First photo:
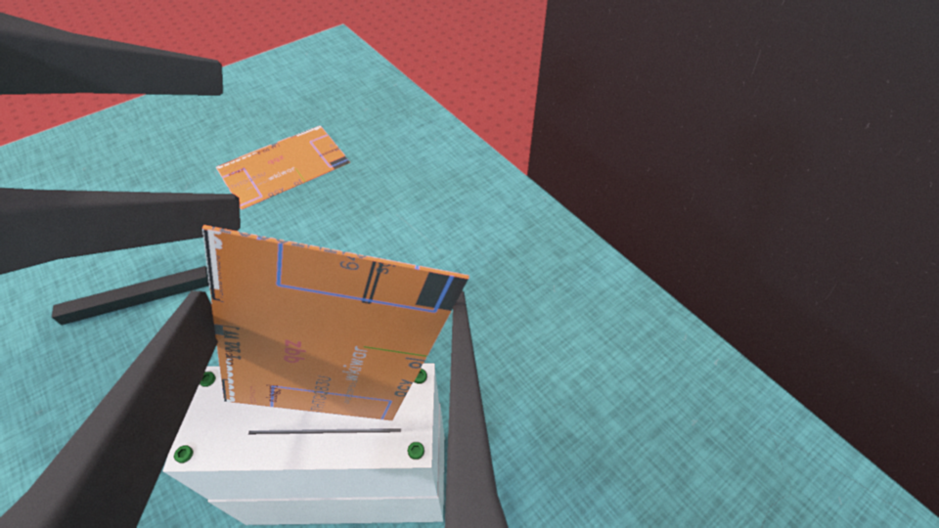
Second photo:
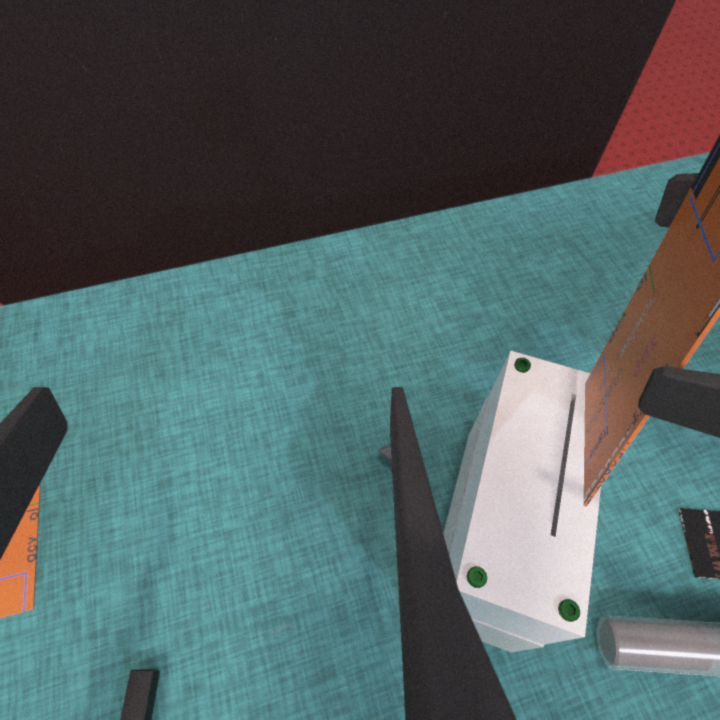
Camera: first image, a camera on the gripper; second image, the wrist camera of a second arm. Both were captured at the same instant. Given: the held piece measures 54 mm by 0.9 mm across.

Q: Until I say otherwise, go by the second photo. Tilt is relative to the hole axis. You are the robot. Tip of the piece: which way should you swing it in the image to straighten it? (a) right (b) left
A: a

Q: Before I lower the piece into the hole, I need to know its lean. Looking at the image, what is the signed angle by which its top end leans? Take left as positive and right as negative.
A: -5°

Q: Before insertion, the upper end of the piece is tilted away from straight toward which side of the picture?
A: Right

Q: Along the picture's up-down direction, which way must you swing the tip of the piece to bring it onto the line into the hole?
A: Upward

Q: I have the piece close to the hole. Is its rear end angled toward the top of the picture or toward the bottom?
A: Top
